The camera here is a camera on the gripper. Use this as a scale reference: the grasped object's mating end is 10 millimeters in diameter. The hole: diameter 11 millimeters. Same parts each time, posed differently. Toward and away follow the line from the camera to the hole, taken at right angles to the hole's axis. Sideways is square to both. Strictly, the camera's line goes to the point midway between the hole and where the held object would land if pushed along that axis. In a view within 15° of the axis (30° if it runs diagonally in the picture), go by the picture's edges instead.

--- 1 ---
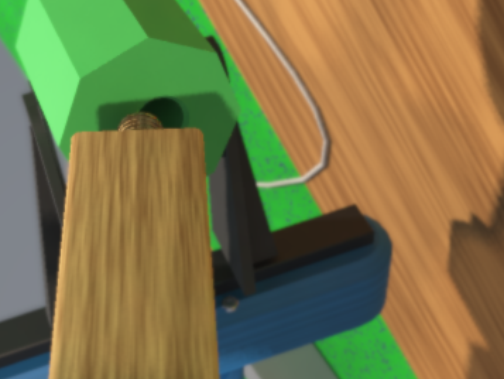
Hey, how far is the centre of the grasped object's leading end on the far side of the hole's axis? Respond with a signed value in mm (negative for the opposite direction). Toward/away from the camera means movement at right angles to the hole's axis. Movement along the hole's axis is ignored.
-3

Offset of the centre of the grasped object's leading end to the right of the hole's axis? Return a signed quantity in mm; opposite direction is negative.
-5

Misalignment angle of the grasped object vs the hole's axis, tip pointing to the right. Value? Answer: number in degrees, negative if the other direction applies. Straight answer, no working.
15

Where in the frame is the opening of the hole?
[160, 123]

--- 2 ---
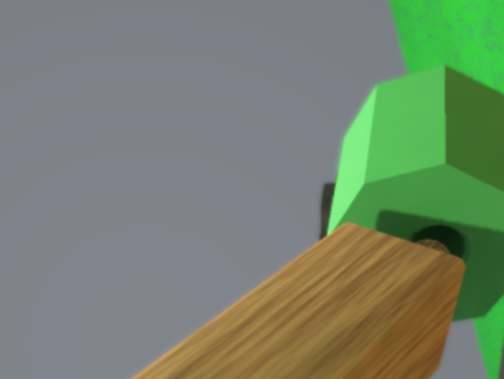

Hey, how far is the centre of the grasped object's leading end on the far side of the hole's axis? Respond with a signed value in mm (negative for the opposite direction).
1

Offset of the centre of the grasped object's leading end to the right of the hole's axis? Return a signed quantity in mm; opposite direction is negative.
-1

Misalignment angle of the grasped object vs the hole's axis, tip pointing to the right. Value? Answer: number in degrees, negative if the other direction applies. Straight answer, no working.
22

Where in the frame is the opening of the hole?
[437, 250]

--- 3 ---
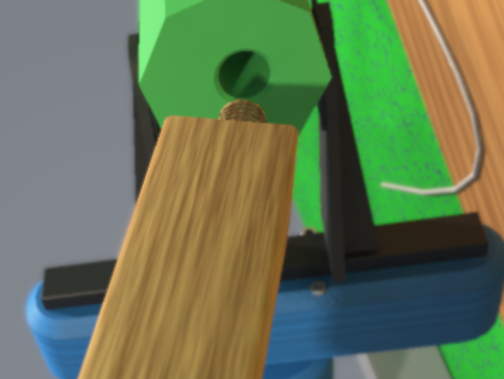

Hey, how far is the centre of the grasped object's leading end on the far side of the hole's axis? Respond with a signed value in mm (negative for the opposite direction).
2

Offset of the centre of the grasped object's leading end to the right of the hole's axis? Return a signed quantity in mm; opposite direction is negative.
-2

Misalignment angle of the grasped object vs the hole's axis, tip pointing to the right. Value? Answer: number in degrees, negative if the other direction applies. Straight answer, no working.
12

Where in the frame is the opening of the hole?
[244, 77]
